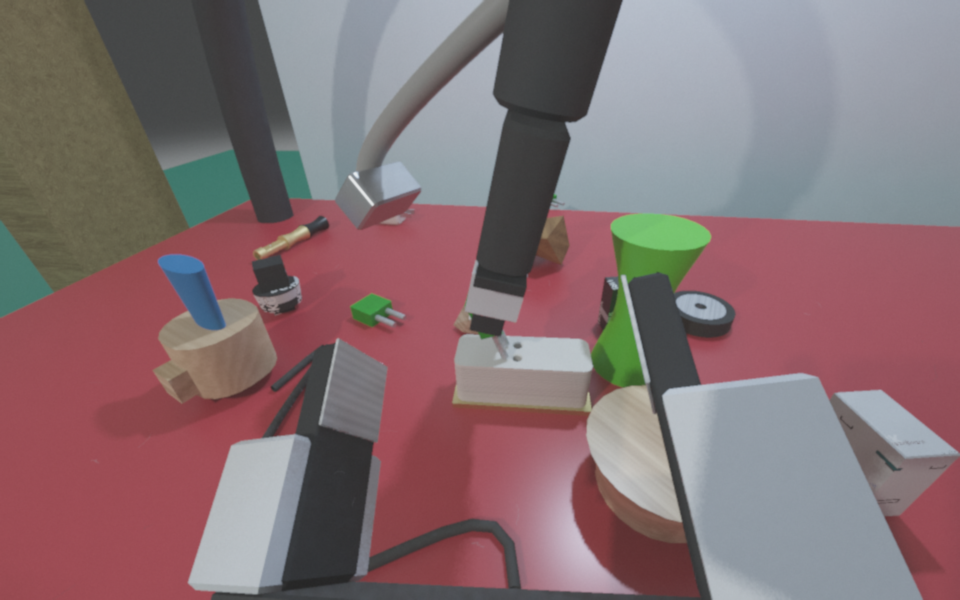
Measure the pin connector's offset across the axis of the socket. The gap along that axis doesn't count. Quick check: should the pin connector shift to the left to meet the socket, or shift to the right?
It should shift to the right.

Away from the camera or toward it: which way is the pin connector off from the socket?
toward

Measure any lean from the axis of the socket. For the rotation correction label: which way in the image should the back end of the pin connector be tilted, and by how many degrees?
Right, 21°
